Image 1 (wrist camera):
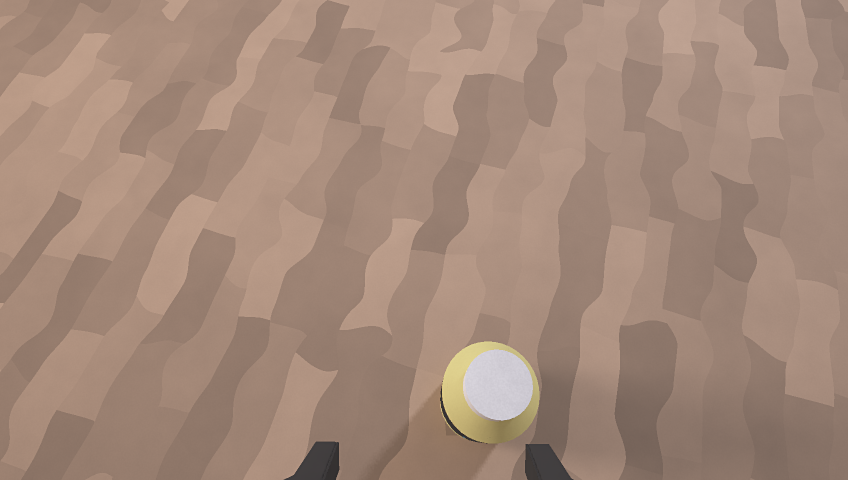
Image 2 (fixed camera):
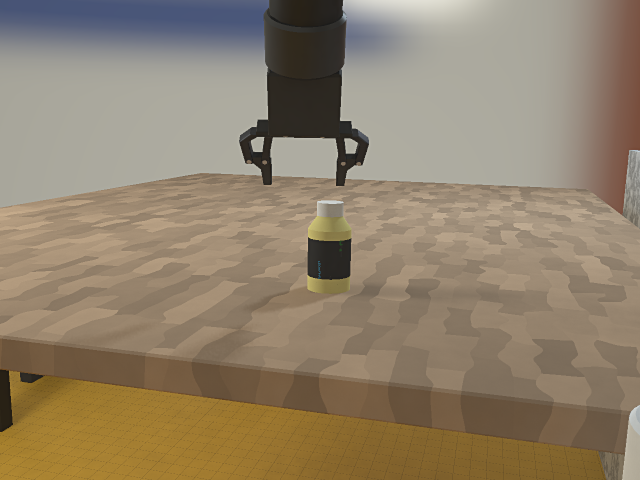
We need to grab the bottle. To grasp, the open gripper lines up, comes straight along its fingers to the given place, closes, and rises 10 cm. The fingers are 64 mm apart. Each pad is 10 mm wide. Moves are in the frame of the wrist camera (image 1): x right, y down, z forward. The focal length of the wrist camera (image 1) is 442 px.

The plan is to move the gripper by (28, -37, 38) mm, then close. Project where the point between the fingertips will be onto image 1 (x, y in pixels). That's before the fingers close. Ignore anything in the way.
(495, 327)

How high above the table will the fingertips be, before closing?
96 mm

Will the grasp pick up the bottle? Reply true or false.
false
